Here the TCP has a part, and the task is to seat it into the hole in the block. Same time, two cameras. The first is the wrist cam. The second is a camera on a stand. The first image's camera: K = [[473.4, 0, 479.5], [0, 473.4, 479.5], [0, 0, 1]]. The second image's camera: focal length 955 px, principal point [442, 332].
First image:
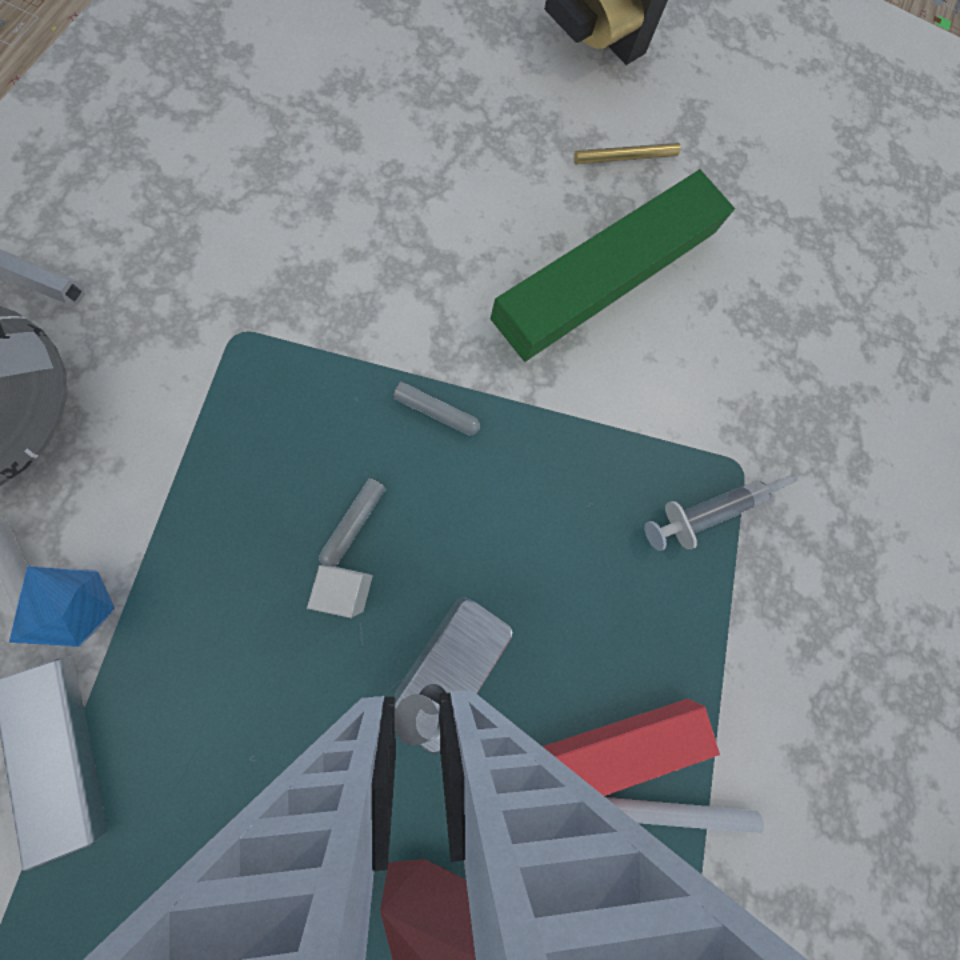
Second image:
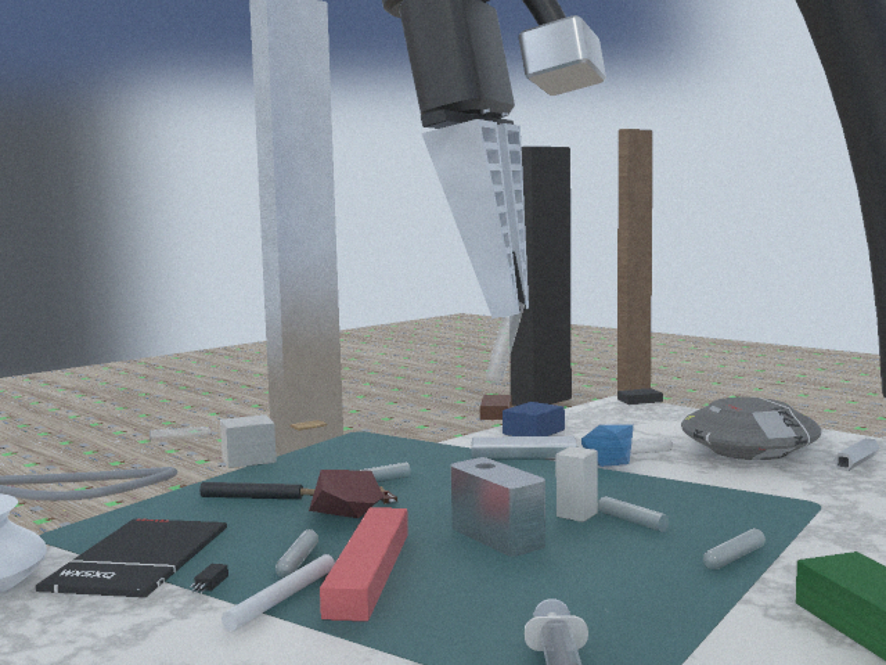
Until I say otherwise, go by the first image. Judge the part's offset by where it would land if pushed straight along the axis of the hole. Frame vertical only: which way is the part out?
Toward the top

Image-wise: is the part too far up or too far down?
Too far up

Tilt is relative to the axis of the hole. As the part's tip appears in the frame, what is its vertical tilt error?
Tip tilted down

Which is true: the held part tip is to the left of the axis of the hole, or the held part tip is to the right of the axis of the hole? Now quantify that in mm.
0.7 mm left

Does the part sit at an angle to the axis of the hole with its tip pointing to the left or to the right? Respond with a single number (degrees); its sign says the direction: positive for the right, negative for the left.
5

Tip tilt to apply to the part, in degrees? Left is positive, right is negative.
+5°
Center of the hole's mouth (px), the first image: [432, 699]
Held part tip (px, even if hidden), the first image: [432, 721]
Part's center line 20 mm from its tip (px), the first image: [426, 720]
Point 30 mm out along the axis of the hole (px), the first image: [433, 722]
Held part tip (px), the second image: [492, 384]
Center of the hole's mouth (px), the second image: [485, 466]
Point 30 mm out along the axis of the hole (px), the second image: [484, 412]
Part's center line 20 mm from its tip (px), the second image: [502, 348]
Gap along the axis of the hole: 45.5 mm
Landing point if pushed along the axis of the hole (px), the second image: [493, 466]
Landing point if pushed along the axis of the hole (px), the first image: [431, 687]
